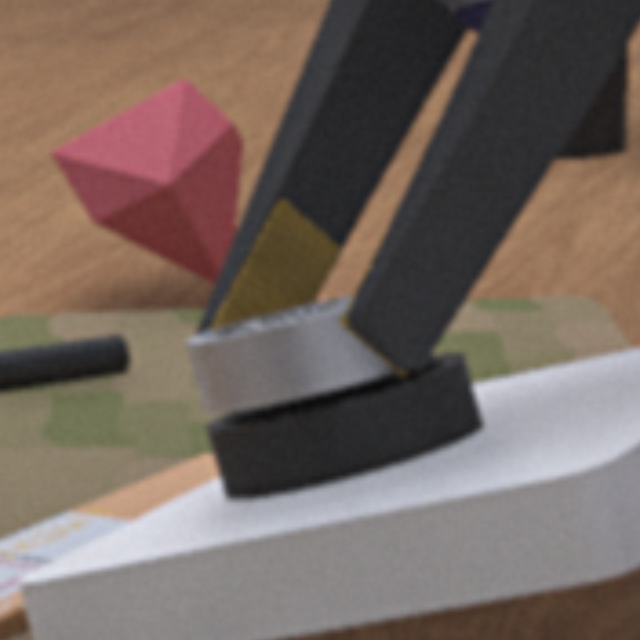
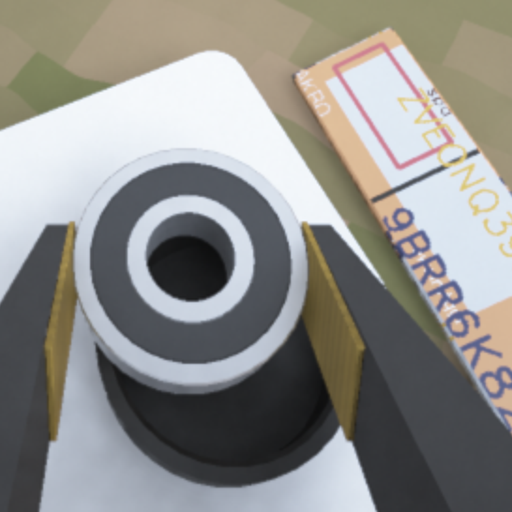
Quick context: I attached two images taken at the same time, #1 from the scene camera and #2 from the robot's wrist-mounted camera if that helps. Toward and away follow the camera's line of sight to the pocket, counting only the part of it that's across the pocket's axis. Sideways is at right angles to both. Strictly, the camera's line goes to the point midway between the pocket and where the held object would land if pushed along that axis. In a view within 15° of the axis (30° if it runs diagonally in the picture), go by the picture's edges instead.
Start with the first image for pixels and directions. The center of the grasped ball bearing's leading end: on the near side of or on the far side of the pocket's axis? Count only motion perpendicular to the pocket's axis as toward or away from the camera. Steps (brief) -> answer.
The first image: leading end at [315, 384], pocket at [334, 391]
The second image: leading end at [185, 275], pocket at [226, 330]
Let g be the gap along the axis, d the offset away from the first image's camera, and s the offset to the right in the first image
s ≈ -2.8 mm
In the first image it looks 1.8 mm out along the axis: 0.99 g + 0.1 d = 1.8
In the second image it looks -9.9 mm across the axis (right is positive): 0.99 d - 0.12 s = -9.9
Solving: g = 2.9 mm, d = -10.3 mm
So: Near side
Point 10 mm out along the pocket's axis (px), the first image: [318, 332]
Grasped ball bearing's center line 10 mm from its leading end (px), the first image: [300, 324]
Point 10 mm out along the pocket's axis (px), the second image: [233, 316]
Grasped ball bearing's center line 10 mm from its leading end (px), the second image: [189, 258]
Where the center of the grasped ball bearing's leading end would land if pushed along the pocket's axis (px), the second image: [185, 280]
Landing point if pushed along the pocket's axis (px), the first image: [319, 401]
